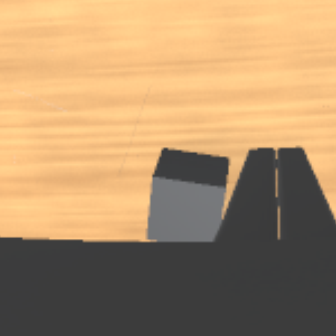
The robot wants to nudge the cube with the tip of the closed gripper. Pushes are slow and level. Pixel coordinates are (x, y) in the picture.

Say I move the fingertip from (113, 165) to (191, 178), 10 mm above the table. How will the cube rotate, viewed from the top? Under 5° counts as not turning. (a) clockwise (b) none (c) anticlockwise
a
